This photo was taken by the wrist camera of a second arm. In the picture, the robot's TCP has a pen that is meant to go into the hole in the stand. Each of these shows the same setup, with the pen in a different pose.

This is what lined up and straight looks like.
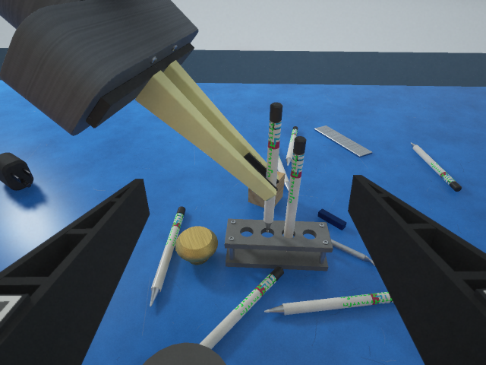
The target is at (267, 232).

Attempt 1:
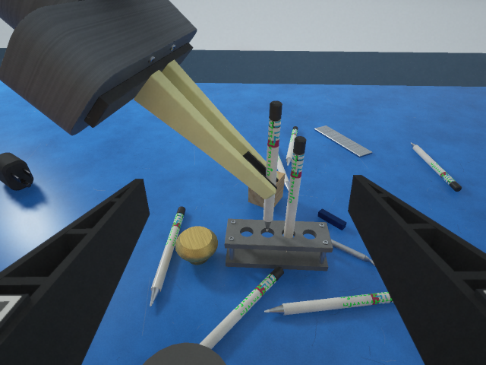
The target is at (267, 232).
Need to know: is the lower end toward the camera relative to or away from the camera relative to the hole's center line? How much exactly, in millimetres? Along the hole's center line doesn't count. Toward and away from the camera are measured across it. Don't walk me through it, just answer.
away, 1 mm

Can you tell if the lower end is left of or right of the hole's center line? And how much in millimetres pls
0 mm
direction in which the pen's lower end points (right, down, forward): [0.00, 0.81, 0.58]

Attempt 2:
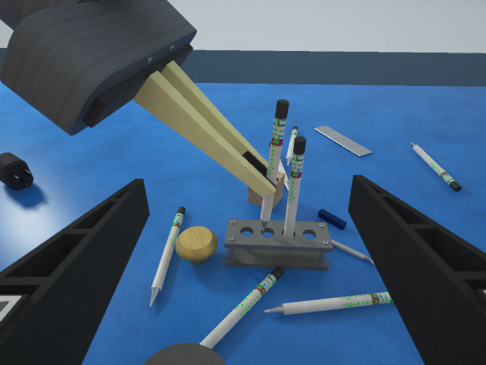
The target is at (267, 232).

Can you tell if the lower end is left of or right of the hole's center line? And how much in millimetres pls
left, 4 mm
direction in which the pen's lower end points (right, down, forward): [-0.07, 0.82, 0.57]

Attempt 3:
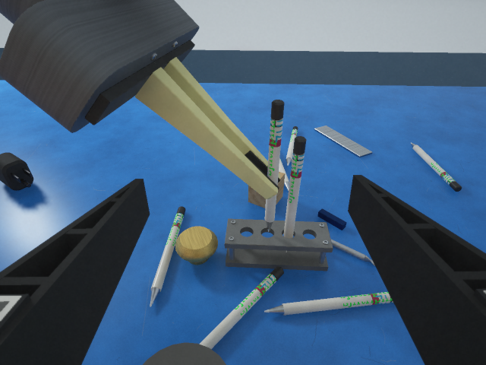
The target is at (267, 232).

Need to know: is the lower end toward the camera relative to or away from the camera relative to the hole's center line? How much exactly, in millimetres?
toward, 1 mm

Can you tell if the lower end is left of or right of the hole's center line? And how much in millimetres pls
right, 1 mm
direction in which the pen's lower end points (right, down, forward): [0.00, 0.81, 0.58]

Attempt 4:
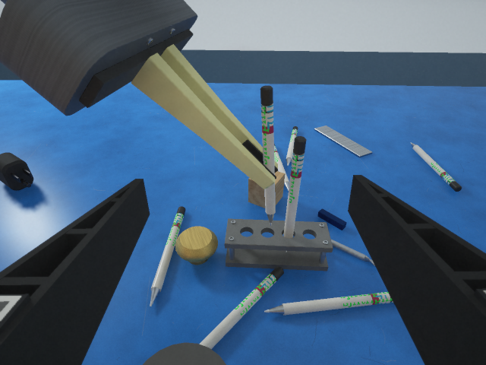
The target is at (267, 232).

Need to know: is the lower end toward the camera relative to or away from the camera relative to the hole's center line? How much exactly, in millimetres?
toward, 1 mm

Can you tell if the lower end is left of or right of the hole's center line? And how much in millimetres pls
right, 2 mm
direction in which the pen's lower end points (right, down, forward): [0.07, 0.85, 0.53]

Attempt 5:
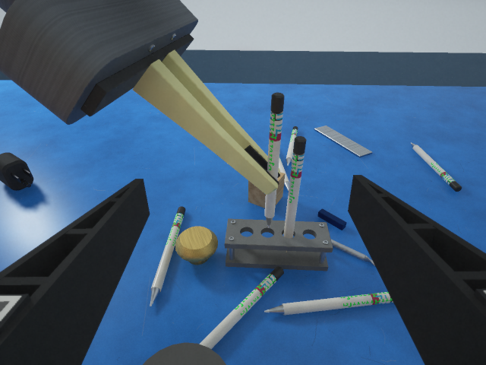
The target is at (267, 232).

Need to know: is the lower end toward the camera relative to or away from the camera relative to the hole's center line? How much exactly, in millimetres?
toward, 1 mm

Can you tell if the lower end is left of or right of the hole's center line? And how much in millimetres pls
right, 1 mm
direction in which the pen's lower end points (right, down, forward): [0.00, 0.81, 0.58]

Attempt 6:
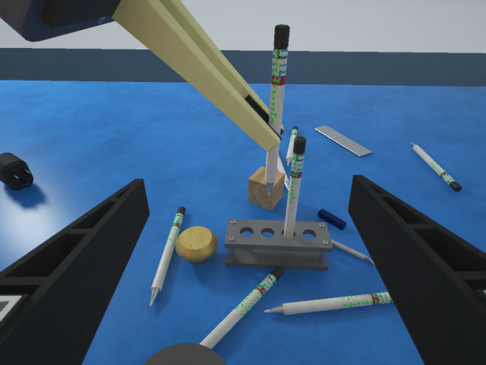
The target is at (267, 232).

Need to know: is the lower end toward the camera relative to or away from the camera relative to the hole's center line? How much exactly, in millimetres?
toward, 8 mm

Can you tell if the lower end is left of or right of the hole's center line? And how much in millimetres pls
left, 1 mm
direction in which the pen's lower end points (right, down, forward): [-0.01, 0.82, 0.58]

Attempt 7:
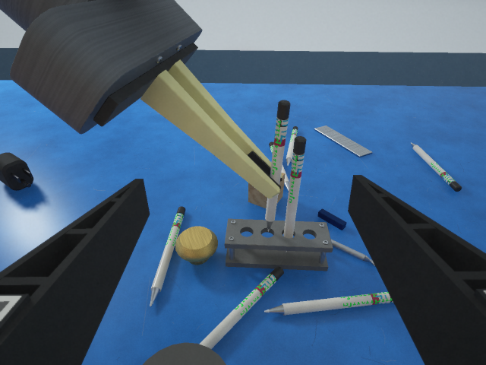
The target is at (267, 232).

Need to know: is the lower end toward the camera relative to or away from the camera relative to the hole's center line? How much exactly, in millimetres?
away, 1 mm

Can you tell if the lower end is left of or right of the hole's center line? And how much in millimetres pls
right, 1 mm
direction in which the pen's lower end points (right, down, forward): [-0.05, 0.83, 0.56]
